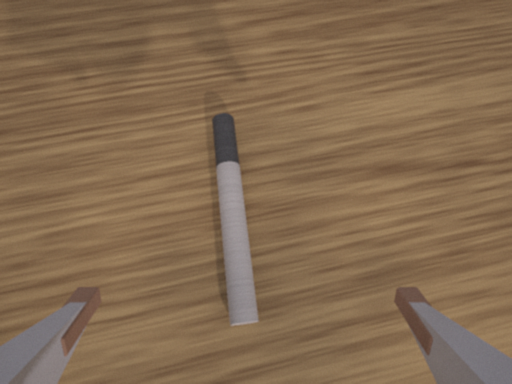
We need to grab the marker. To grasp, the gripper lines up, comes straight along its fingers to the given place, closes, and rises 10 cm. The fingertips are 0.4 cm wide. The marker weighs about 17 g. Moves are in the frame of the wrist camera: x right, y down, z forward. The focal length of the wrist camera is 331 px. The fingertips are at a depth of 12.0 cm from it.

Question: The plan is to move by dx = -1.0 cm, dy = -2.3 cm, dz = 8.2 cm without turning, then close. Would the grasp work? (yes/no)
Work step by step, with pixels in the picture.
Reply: Open fingertips: (148, 214) and (322, 215)
Their height above the table: 1.8 cm
Way in: clear.
Between the pads: nothing. They close 0.2 cm to the side of it.
Answer: no

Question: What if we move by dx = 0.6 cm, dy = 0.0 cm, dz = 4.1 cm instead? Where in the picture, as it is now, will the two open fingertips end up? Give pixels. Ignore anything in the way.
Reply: (153, 268) and (371, 268)

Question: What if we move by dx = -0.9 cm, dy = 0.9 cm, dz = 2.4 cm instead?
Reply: (106, 297) and (351, 297)
